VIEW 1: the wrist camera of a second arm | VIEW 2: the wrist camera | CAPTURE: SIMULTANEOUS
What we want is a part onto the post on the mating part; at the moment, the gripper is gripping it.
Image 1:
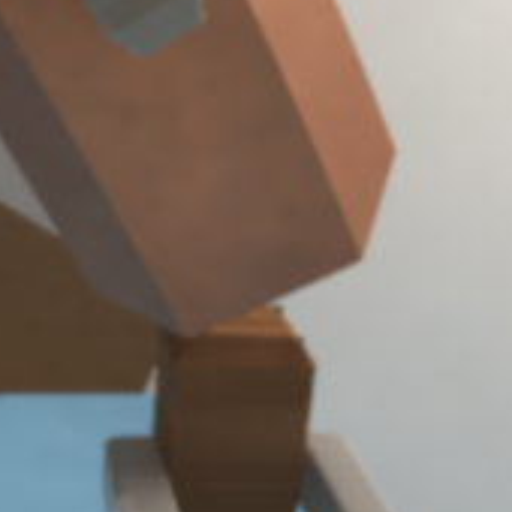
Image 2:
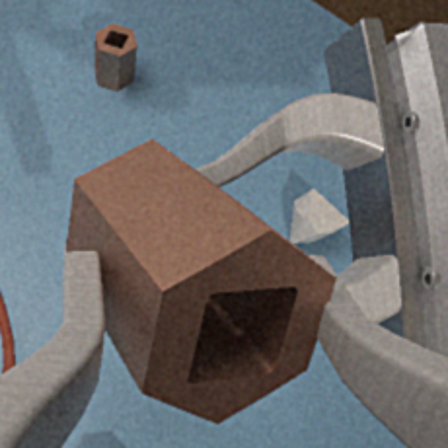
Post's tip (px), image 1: (236, 320)
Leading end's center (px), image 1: (245, 224)
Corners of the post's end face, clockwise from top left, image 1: (172, 301), (281, 303), (305, 341), (184, 338)
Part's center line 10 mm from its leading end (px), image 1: (197, 127)
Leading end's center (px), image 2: (138, 218)
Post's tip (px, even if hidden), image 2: (121, 223)
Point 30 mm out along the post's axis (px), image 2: (144, 201)
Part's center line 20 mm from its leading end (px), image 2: (187, 272)
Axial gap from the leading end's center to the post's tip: 9 mm
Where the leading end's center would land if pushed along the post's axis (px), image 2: (132, 224)
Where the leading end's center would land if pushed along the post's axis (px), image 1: (238, 327)
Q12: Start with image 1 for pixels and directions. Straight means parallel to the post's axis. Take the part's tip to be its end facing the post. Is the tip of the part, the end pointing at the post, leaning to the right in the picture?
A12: Yes
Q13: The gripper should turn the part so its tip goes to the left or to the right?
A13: So the tip goes to the left.
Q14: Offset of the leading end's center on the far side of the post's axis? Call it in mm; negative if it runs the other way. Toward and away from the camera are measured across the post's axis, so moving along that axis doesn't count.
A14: -2
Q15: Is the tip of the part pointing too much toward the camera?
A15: No
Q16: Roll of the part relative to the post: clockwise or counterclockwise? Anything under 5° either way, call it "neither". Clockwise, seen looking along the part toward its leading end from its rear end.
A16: neither
